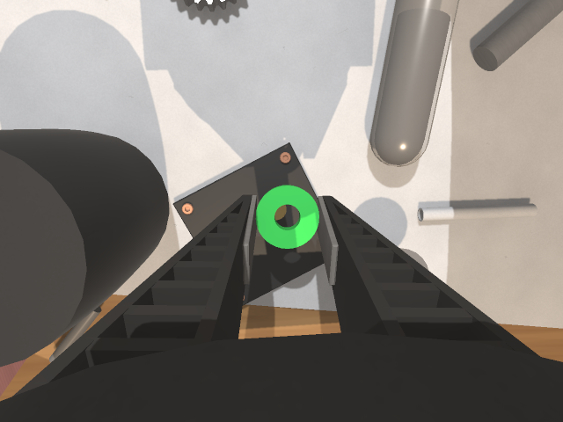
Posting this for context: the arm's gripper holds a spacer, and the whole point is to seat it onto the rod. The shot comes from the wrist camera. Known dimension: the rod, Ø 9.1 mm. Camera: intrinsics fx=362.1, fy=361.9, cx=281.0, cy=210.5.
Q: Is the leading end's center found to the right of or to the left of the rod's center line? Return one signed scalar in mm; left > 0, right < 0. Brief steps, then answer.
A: Leading end at (286, 215), rod at (276, 210)
Gap along the axis ≈ 10.7 mm
Pushed straight on, it lands at (284, 210)
Its miss has a component of 8.3 px right
Scale that way ≈ 2.33 px/mm
Offset = 8.3 / 2.33 = 3.6 mm
So: -3.6
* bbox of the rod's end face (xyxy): [266, 200, 285, 219]
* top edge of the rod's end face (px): (276, 200)
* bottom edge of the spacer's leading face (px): (286, 244)
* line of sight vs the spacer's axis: 7°
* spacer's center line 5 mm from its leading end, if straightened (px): (288, 217)
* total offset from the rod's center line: 3.6 mm
